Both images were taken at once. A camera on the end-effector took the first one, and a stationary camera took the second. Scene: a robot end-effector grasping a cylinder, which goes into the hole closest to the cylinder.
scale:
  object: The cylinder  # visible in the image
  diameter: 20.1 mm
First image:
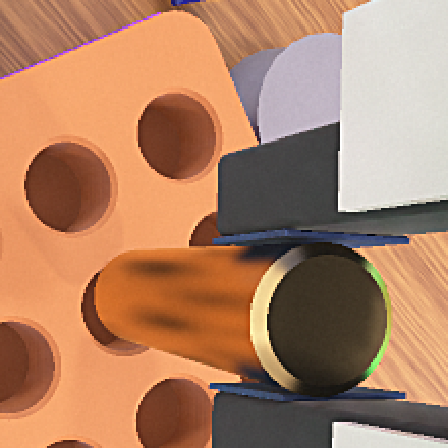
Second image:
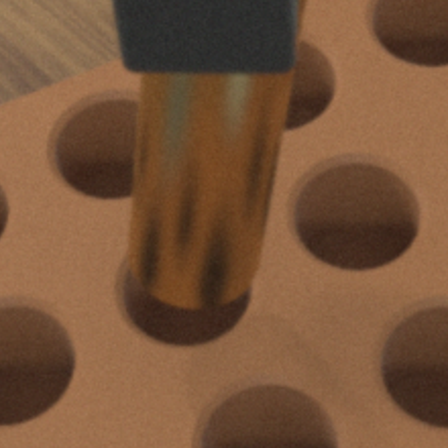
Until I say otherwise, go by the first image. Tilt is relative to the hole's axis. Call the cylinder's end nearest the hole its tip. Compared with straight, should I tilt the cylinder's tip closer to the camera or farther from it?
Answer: Closer to the camera.
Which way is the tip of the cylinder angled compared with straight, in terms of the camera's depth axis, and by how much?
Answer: Away from the camera, 8°
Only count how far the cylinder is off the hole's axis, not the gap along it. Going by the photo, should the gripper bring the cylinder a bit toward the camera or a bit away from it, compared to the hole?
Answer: A bit away from the camera, 2.0 mm.
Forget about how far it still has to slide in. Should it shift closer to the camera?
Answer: No
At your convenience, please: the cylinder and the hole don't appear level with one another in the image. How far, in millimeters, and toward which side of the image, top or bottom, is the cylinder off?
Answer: Toward the top, 2.5 mm
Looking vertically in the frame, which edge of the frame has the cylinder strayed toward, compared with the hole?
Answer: The top edge
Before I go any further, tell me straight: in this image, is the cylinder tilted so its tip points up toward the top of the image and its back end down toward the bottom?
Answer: Yes
